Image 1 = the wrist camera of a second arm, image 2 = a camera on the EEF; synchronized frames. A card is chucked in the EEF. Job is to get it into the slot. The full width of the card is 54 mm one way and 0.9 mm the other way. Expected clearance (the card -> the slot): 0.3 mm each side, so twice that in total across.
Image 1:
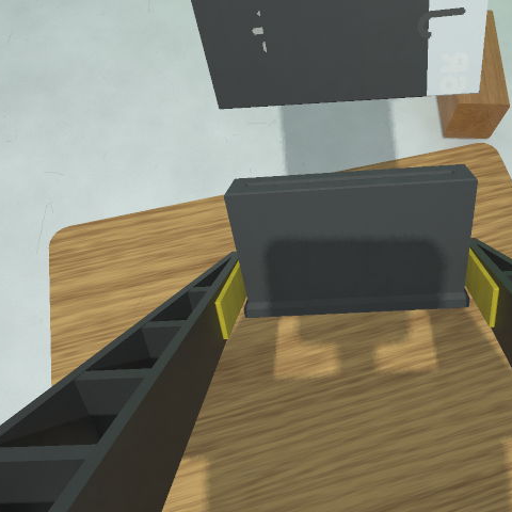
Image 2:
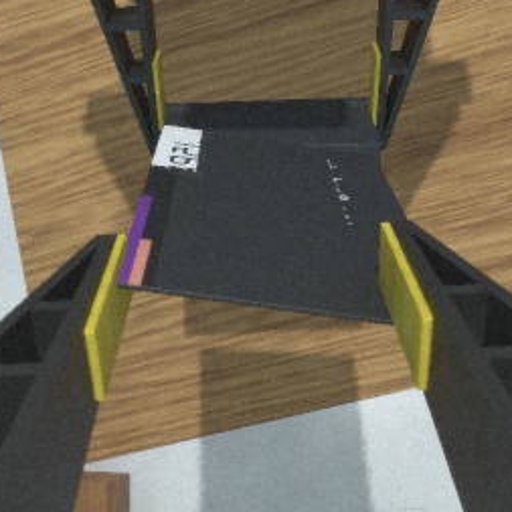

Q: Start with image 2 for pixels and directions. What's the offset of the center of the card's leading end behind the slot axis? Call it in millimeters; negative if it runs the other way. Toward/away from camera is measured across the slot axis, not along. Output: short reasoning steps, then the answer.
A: Image 2: tip at (269, 141), slot at (266, 165)
Image 1: tip at (340, 101), slot at (348, 178)
Let g be the gap along the axis, d the offset away from image 2's camera, and s the offset to the right in image 2
s ≈ 0.8 mm
In image 2 it looks -6.0 mm out along the axis: 0.37 g + 0.93 d = -6.0
In image 1 it looks 15.6 mm out along the axis: 0.94 g + 0.35 d = 15.6
Solving: g = 22.3 mm, d = -15.3 mm
Final answer: -15.3
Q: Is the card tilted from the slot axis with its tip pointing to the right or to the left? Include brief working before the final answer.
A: Tip at (269, 141)
50 mm back along its center line: (279, 217)
If it were straight, that would be at (270, 229)
The difference has a component of 8.4 px to the right
At about 5.14 px/mm, that's 8.4 / 5.14 = 1.6 mm
Its tail end leans asin(1.6 / 50) = 2° that way, so its tip points to the left
Final answer: Left
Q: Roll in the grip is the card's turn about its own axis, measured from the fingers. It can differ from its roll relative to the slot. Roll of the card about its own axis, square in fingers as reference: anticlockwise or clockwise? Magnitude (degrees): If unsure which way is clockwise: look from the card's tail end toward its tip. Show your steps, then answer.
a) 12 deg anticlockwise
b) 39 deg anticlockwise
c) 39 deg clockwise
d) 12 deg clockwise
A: Across its tip, its midline runs from (169, 127) to (368, 156)
Square in the fingers, that would run from (169, 146) to (371, 136)
So it's rolled about 12° clockwise
Final answer: d
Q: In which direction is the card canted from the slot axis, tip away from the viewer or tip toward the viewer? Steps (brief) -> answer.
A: If it were straight, the card would be seen about 20° from end-on
It's seen about 17° from end-on
Its tail end leans 20 - 17 = 3° toward the viewer, so its tip points away from the viewer
Final answer: Away
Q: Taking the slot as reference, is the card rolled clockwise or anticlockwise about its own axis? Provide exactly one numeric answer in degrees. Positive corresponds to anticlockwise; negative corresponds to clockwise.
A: -11
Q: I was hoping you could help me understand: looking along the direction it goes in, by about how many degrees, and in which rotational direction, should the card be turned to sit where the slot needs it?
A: 11° counterclockwise
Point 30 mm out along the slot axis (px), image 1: (341, 52)
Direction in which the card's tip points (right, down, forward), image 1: [0.10, 0.82, 0.56]
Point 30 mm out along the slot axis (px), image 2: (267, 209)
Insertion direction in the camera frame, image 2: [0.06, -0.49, 0.87]
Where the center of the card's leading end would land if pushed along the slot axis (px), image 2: (269, 114)
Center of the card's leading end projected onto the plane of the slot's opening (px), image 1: (346, 201)
